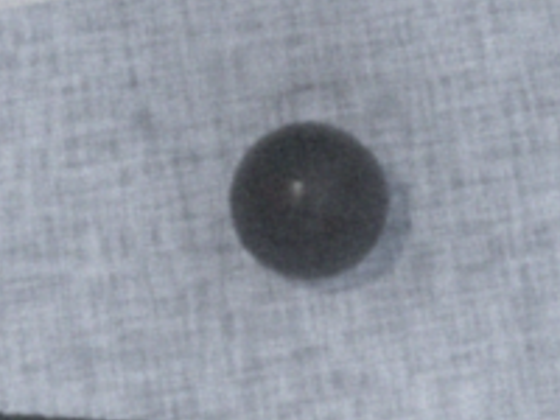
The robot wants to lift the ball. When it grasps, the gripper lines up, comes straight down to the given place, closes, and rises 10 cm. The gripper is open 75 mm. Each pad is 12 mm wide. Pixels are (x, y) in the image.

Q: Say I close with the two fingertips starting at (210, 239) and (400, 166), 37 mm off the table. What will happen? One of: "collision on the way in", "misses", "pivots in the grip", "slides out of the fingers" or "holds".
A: holds
